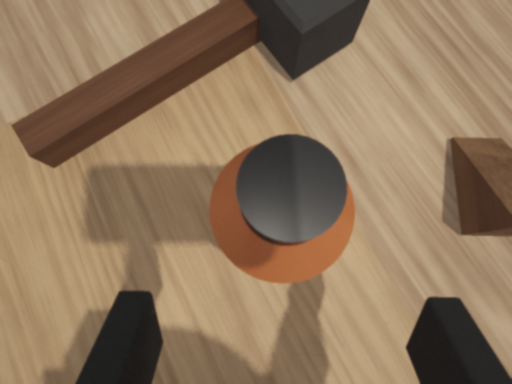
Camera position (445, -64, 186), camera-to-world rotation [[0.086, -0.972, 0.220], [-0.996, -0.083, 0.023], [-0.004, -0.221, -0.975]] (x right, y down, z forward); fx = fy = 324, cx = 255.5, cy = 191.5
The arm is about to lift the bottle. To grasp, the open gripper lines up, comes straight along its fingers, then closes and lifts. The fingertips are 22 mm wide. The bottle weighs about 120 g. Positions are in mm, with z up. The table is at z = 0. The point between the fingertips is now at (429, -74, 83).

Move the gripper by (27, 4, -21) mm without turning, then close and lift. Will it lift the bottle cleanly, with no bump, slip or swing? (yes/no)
yes

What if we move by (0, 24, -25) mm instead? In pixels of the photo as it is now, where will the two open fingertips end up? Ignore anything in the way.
(114, 301) and (317, 305)

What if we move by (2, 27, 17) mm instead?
(30, 309) and (335, 315)
